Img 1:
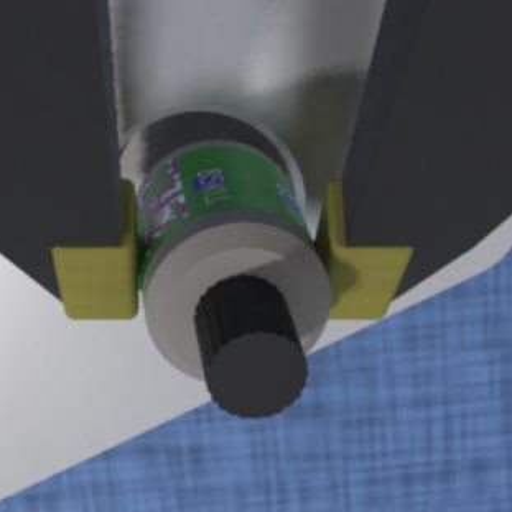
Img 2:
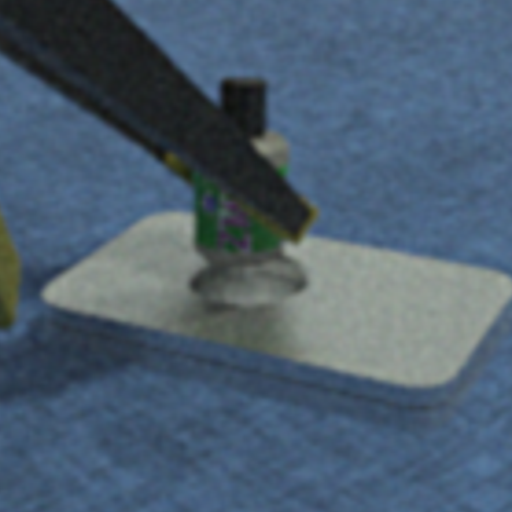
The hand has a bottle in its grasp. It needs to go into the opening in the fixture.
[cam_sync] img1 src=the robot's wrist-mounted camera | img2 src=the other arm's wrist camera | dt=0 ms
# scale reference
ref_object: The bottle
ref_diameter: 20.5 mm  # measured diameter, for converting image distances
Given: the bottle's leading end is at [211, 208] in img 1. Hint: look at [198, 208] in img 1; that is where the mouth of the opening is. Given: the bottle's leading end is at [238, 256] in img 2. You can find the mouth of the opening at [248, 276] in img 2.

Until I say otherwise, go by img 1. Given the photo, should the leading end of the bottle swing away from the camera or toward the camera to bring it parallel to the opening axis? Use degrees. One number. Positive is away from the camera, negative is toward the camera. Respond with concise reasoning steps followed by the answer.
If it were straight, the bottle would be seen about 19° from end-on
It's seen about 26° from end-on
Its tail end leans 26 - 19 = 7° away from the camera, so its leading end points toward the camera
Final answer: 7

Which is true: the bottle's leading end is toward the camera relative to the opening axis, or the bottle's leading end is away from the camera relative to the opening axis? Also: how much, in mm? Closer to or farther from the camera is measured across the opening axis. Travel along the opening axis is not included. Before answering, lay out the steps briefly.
Img 1: leading end at [211, 208], opening at [198, 208]
Img 2: leading end at [238, 256], opening at [248, 276]
Let g be the gap along the axis, d the offset away from img 1's camera, and s the offset to the right in img 1
s ≈ 1.7 mm
In img 1 it looks 0.1 mm out along the axis: 0.32 g + 0.95 d - 0.02 s = 0.1
In img 2 it looks 4.4 mm out along the axis: 0.9 g + 0.28 d + 0.33 s = 4.4
Solving: g = 4.7 mm, d = -1.4 mm
Final answer: 1.4 mm toward

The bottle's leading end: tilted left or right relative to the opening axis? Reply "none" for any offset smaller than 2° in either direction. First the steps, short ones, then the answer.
Leading end at [211, 208]
30 mm back along its center line: [243, 326]
If it were straight, that would be at [221, 298]
The difference has a component of 20.4 px right
At about 9.48 px/mm, that's 20.4 / 9.48 = 2.2 mm
Its tail end leans asin(2.2 / 30) = 4° that way, so its leading end points left
Final answer: Left
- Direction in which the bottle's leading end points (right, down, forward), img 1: [-0.08, -0.47, 0.88]
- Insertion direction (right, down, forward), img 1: [0.00, -0.37, 0.93]
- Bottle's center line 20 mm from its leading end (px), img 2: [241, 169]
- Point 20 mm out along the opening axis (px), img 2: [247, 194]
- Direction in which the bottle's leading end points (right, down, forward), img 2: [-0.04, 0.95, 0.31]
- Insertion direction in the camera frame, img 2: [0.00, 0.90, 0.43]
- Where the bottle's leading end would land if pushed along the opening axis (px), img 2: [238, 275]
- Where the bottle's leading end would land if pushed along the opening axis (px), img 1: [210, 197]

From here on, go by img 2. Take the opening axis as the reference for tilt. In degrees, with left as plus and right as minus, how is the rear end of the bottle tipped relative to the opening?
-2°

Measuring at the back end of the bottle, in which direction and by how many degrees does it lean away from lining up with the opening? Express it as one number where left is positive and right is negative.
-2°
